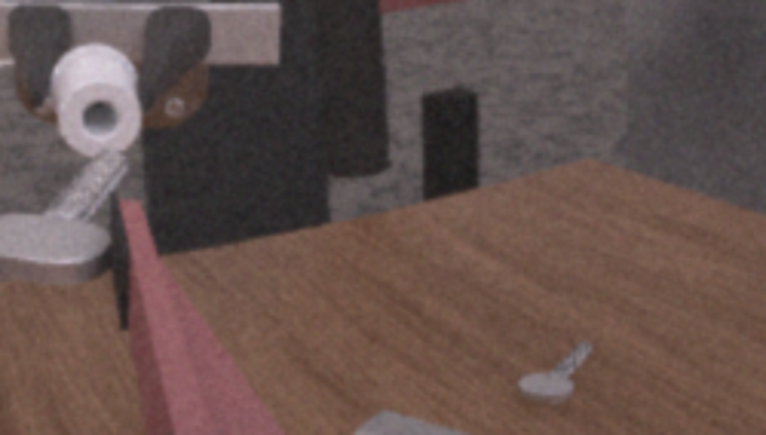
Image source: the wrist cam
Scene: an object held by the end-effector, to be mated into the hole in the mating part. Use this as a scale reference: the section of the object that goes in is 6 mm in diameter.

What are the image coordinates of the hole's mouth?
(100, 120)

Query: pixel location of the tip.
(111, 163)

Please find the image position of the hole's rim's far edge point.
(103, 136)

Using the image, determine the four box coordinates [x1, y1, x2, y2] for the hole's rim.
[82, 102, 118, 137]

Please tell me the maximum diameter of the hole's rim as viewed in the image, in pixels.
37

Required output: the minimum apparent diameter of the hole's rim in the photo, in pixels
34

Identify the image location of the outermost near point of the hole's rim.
(96, 103)

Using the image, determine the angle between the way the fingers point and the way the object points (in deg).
20

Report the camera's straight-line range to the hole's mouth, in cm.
19.4 cm

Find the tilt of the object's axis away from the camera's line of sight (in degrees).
26

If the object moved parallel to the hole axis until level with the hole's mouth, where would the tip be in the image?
(104, 128)

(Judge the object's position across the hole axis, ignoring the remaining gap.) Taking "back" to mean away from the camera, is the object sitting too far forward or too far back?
too far back

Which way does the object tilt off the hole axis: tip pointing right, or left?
right

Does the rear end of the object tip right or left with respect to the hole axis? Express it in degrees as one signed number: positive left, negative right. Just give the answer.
+20

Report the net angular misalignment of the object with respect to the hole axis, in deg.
20
